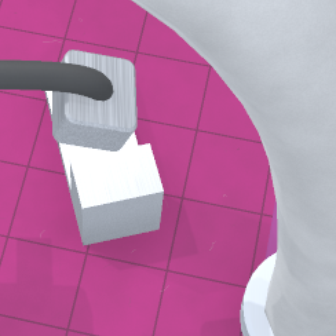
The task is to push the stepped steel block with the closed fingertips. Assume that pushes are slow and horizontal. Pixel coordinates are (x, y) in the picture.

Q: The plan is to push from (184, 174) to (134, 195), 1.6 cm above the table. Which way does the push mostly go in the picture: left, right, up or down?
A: left

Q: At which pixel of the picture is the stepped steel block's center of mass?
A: (107, 172)

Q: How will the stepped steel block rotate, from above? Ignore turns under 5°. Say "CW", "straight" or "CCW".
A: CW
